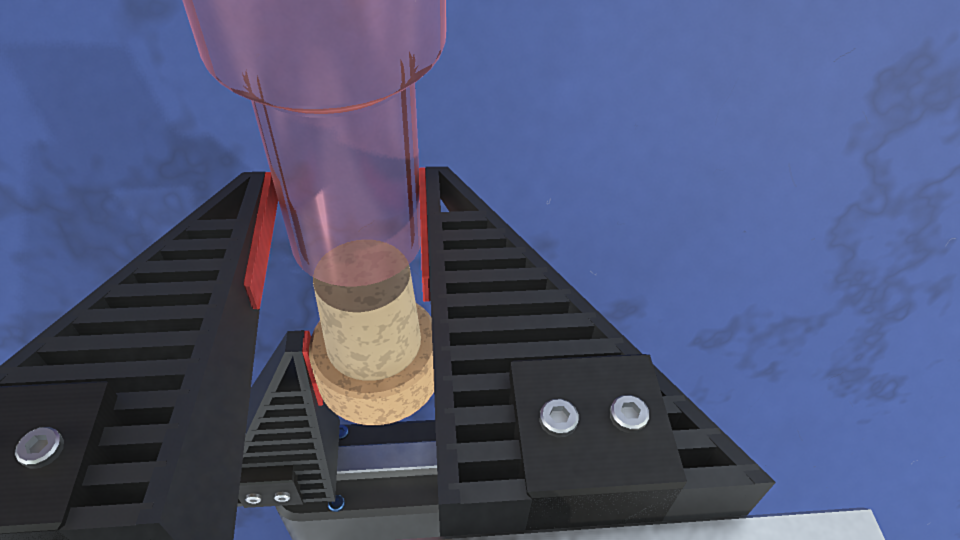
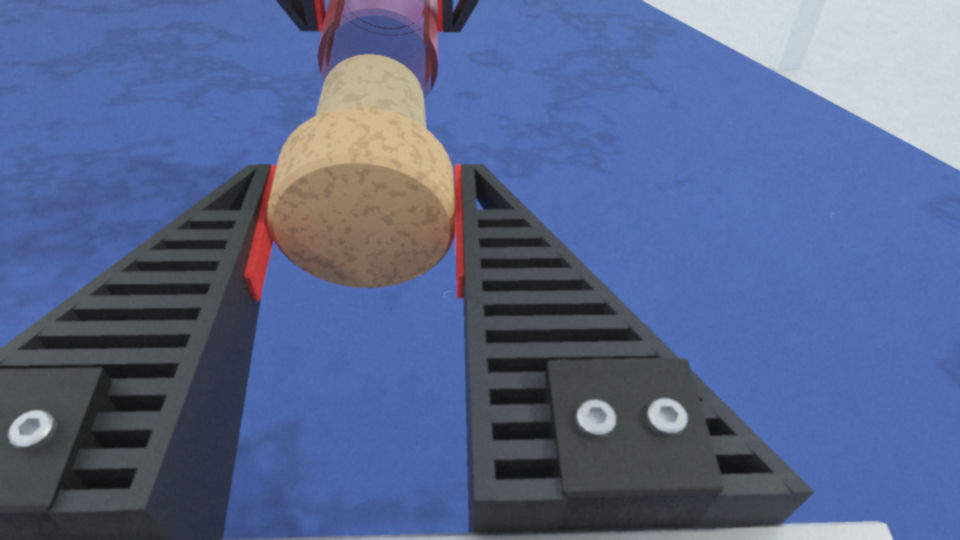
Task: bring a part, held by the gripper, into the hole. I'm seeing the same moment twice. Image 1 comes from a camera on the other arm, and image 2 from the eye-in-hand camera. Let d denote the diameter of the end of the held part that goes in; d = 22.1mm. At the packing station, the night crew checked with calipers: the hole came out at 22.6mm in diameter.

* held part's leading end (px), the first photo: (361, 274)
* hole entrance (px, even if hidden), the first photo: (357, 236)
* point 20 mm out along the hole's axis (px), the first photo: (367, 298)
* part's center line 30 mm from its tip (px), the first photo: (376, 354)
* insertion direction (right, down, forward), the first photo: [0.03, -0.65, -0.76]
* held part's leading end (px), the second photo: (373, 99)
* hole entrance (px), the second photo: (378, 64)
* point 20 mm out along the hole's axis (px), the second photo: (372, 121)
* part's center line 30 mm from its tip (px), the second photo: (365, 199)
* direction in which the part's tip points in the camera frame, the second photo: [-0.06, -0.74, 0.67]
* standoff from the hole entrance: 1.2 cm
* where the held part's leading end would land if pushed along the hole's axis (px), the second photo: (376, 66)
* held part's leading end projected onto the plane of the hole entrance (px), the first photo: (355, 234)
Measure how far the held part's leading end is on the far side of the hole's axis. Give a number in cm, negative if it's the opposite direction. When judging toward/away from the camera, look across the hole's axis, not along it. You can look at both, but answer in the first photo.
0.0
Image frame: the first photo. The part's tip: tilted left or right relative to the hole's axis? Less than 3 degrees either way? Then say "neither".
neither
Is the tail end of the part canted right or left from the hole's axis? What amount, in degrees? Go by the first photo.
right, 1 degree
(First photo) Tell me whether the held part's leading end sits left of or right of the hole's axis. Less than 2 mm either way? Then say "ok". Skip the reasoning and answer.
ok
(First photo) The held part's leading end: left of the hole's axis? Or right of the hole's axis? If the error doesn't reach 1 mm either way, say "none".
none
